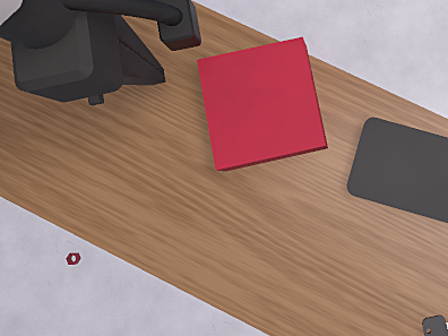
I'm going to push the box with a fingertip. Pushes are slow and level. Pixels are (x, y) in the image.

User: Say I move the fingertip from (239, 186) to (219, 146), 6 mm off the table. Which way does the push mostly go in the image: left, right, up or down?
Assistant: up

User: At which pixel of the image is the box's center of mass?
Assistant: (263, 104)

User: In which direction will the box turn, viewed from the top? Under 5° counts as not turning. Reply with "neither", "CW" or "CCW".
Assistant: CW
